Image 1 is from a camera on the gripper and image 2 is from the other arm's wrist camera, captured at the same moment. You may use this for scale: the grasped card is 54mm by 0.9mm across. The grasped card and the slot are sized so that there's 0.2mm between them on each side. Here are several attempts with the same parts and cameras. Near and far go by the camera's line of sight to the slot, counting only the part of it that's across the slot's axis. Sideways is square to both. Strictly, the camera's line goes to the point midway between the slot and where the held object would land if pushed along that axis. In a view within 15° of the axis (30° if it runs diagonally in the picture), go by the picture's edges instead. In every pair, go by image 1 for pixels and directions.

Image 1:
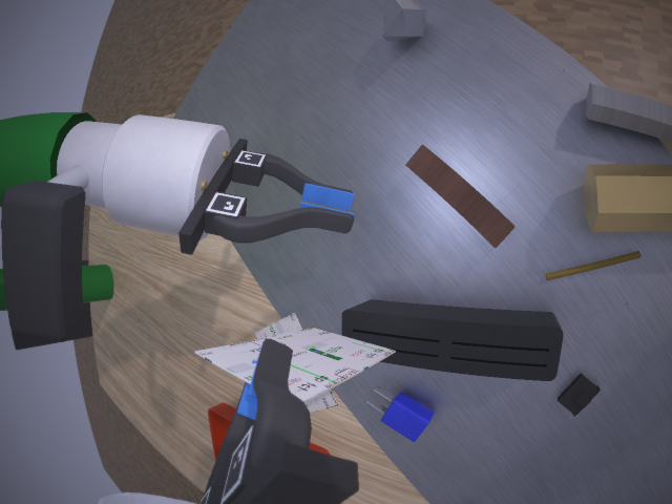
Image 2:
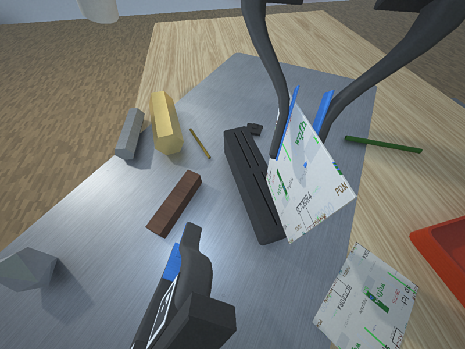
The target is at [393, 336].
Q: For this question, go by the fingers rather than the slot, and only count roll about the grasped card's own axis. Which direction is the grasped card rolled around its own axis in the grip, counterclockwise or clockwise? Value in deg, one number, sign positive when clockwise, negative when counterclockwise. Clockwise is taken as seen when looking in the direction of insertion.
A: -29
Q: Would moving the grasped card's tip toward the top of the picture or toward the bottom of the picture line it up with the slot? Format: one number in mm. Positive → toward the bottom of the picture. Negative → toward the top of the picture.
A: +0.5
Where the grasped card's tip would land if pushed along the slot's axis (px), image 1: [364, 331]
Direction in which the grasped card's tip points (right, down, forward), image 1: [0.50, 0.07, 0.86]

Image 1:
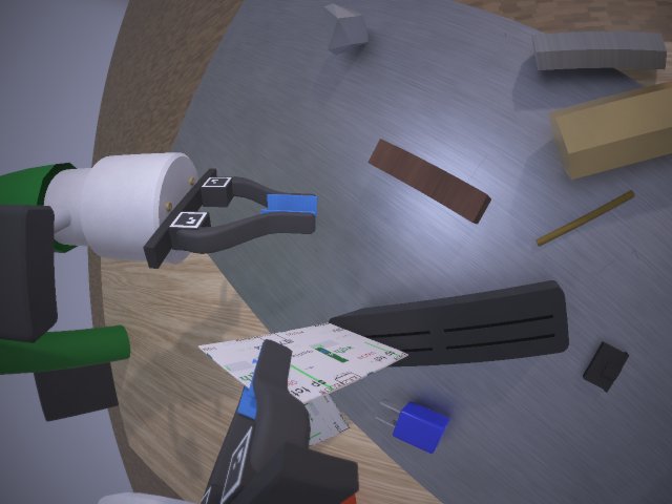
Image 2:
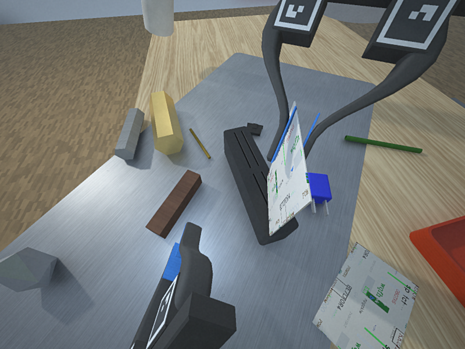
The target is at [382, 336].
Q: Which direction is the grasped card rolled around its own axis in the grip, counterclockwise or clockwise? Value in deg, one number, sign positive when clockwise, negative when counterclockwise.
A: -25
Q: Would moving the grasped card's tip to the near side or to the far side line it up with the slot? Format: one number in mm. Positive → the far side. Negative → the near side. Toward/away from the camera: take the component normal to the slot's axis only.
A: -8.3
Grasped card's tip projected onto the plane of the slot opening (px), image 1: [368, 337]
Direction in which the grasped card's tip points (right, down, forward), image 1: [0.61, 0.05, 0.79]

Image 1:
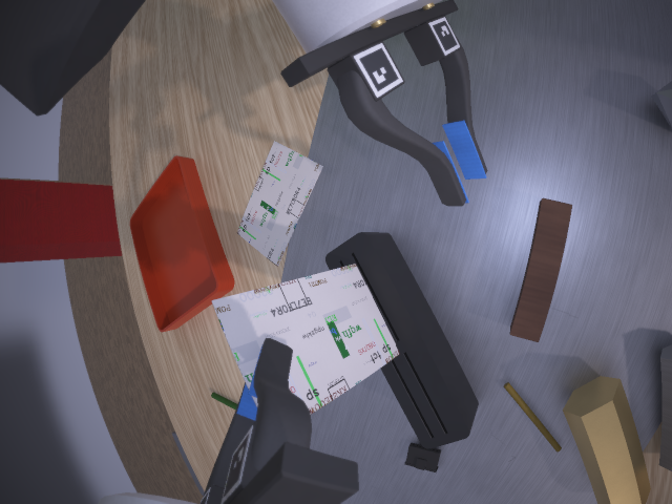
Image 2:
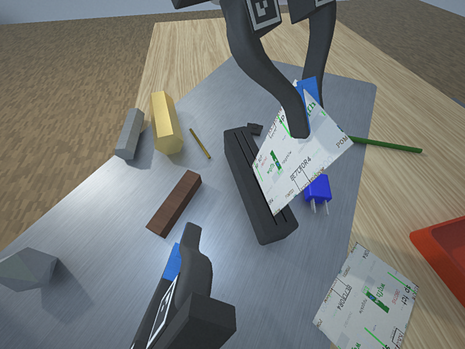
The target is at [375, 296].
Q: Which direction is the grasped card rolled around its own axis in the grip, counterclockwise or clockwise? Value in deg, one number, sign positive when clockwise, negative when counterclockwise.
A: +26
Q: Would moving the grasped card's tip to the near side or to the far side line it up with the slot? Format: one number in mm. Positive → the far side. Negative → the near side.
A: +0.5
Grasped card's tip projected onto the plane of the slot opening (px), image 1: [380, 307]
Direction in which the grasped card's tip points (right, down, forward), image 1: [0.64, -0.12, 0.76]

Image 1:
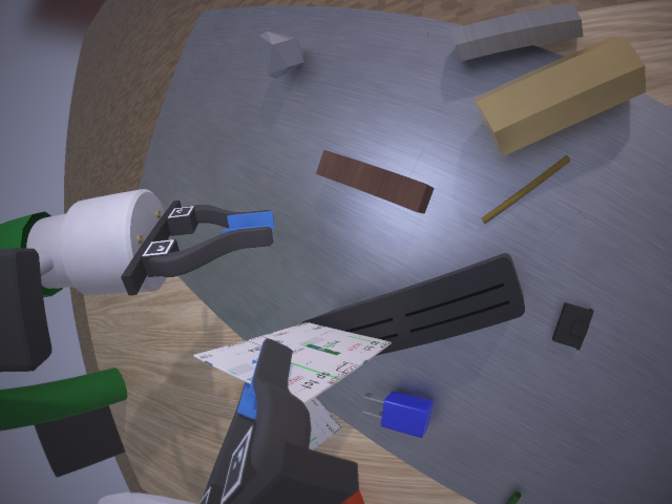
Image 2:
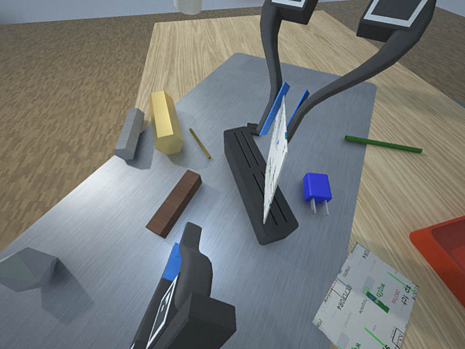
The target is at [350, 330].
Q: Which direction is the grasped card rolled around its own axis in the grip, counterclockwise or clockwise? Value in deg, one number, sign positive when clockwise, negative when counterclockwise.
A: -30
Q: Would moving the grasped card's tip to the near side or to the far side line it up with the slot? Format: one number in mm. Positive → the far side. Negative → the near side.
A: -0.1
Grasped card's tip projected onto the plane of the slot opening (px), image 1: [350, 330]
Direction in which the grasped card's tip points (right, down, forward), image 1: [0.45, 0.03, 0.89]

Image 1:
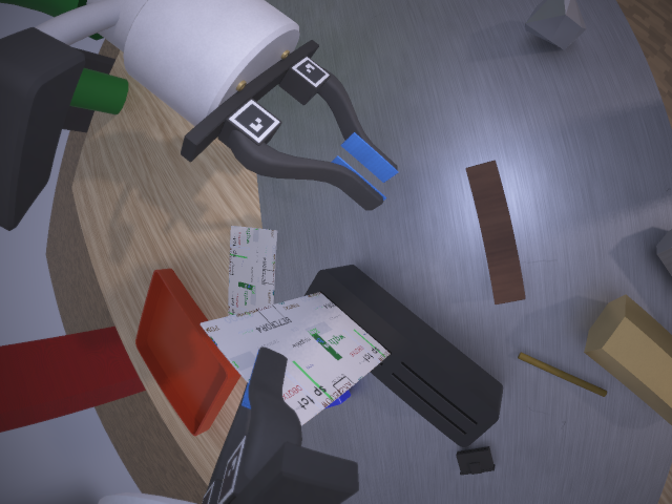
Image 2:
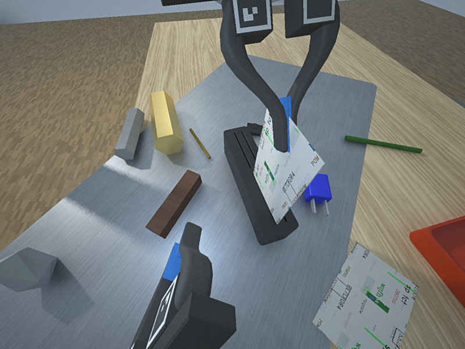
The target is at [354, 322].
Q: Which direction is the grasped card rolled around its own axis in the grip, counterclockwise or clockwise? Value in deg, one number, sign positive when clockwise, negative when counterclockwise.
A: 0
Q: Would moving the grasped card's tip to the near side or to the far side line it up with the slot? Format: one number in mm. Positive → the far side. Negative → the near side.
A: 0.0
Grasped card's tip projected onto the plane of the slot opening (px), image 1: [354, 322]
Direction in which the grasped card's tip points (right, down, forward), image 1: [0.49, -0.03, 0.87]
